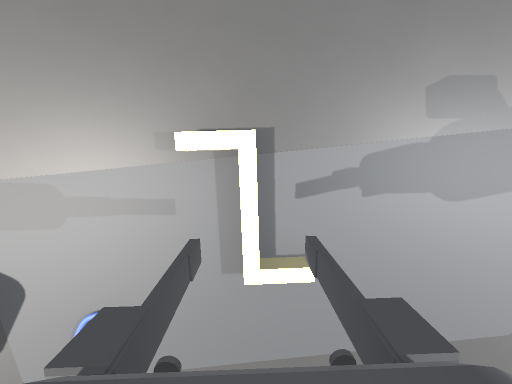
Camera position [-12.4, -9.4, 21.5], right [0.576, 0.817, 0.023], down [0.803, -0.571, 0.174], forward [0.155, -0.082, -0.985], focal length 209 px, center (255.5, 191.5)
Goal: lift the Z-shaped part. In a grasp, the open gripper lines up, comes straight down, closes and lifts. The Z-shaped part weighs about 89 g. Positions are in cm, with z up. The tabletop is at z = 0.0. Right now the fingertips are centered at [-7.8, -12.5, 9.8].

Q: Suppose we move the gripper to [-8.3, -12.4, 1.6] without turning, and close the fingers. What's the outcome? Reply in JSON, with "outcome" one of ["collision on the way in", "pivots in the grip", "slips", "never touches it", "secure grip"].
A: {"outcome": "secure grip"}

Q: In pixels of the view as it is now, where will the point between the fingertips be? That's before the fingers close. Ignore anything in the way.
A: [250, 207]

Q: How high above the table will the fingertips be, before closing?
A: 1.6 cm
